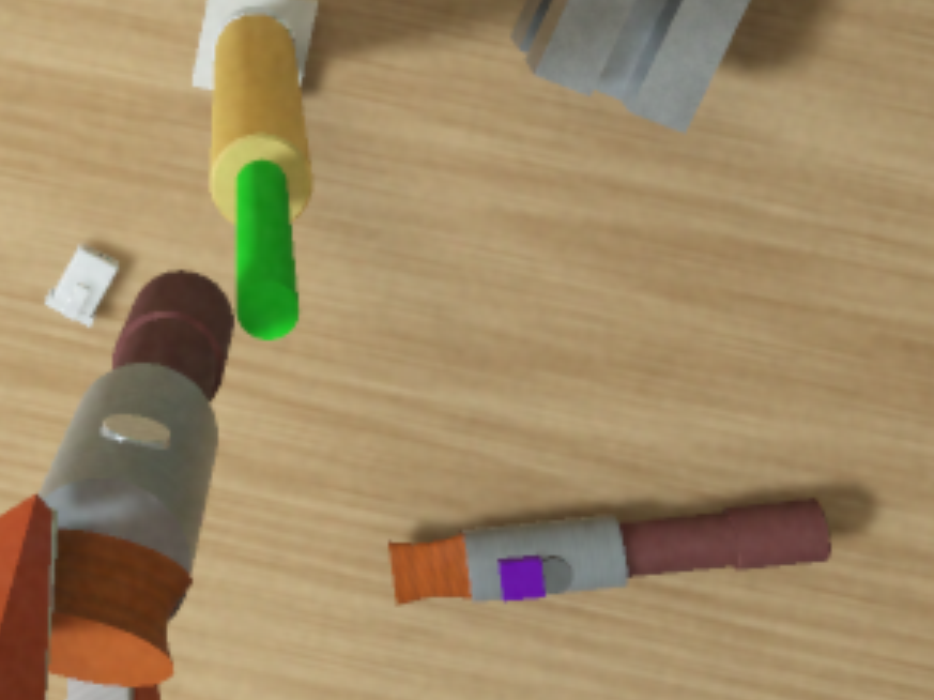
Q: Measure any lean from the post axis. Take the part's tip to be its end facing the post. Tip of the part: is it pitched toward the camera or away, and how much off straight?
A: Away, 6°

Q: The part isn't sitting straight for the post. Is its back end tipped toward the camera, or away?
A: Toward

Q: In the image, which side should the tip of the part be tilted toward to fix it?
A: Left

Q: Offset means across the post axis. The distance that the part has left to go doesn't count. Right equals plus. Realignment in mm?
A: 10.5 mm

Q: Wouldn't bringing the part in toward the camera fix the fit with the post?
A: No

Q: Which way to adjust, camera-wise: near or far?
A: Far.
